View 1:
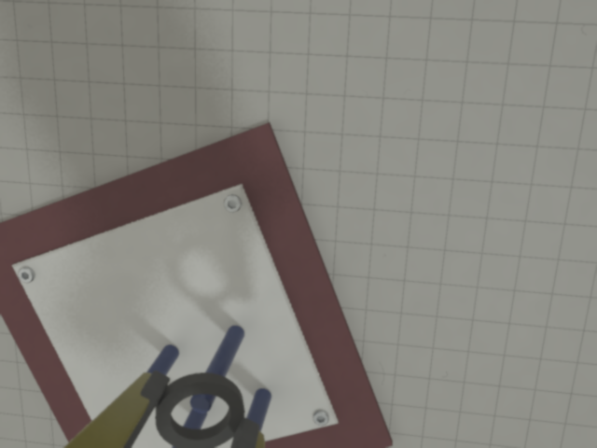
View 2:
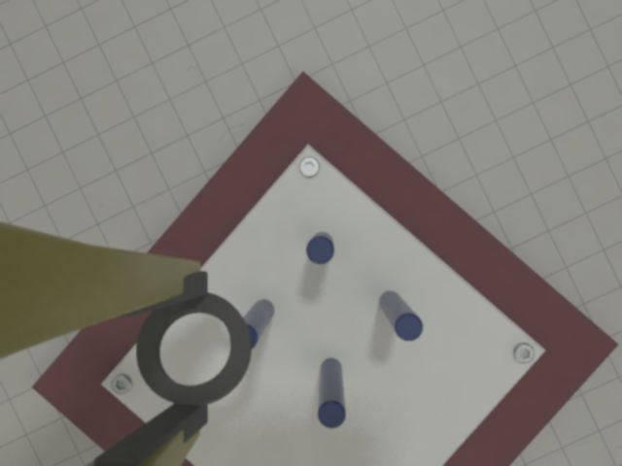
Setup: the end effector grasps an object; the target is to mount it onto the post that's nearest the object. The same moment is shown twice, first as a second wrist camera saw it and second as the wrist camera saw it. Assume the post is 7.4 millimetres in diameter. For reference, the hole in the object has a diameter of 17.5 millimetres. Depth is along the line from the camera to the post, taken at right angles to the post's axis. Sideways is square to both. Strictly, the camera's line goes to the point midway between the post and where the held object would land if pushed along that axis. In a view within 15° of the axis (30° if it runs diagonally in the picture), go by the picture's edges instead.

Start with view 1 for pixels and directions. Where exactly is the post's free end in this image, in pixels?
[200, 404]

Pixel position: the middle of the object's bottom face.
[199, 406]

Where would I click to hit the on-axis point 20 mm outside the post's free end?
[181, 443]

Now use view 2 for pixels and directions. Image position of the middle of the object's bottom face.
[196, 349]

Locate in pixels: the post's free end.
[243, 338]

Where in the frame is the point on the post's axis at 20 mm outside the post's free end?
[231, 354]

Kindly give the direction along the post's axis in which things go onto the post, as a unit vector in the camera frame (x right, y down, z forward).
[0.03, -0.02, 1.00]

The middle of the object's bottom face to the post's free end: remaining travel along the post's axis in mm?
13 mm

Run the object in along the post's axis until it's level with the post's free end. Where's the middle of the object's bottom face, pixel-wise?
[207, 339]

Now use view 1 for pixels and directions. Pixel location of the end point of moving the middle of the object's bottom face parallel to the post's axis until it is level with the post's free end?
[211, 383]

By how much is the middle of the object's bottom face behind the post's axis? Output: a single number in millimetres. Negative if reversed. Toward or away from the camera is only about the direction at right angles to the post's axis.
-9

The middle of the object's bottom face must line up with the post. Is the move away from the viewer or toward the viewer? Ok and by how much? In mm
9 mm away

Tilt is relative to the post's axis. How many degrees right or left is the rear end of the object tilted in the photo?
21° right.

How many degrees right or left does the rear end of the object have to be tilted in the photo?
21° left.

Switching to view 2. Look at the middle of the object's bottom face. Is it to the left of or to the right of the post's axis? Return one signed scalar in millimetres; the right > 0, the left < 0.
-9

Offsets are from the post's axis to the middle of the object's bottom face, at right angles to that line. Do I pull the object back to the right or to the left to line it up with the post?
right
